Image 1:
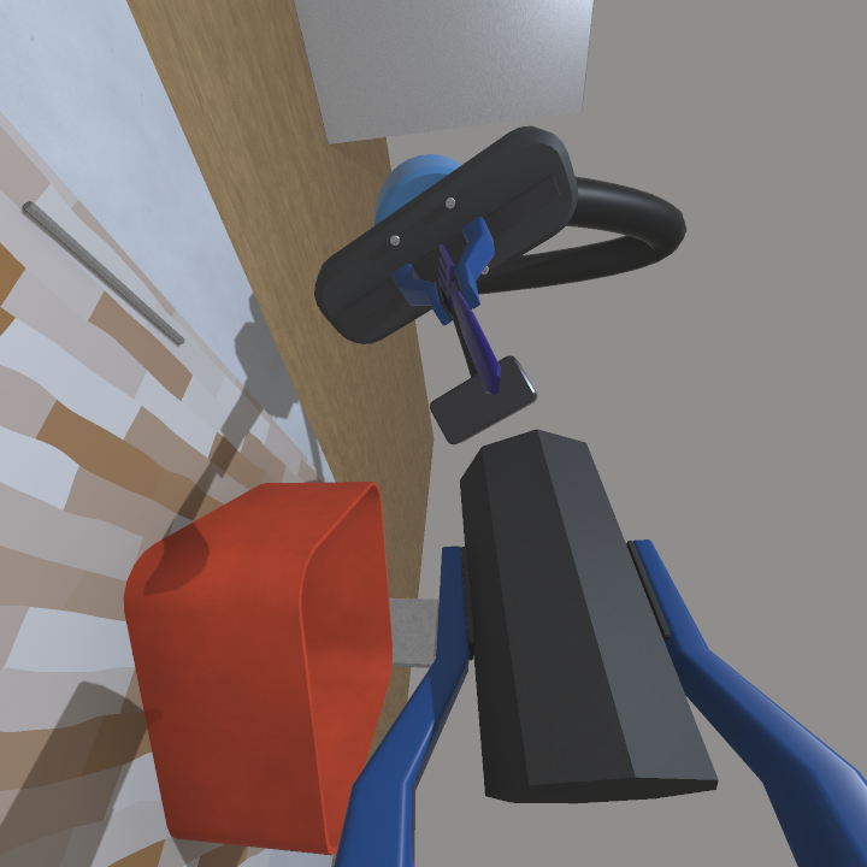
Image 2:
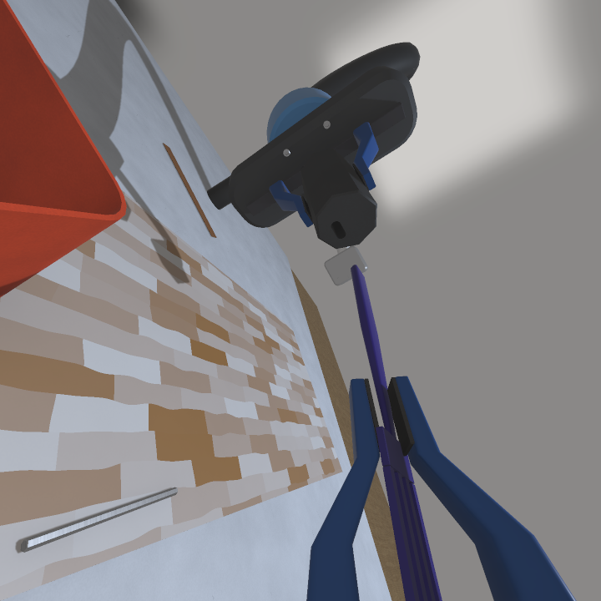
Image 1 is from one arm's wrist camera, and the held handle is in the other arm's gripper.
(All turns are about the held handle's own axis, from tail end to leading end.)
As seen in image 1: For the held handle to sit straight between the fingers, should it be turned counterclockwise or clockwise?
counterclockwise
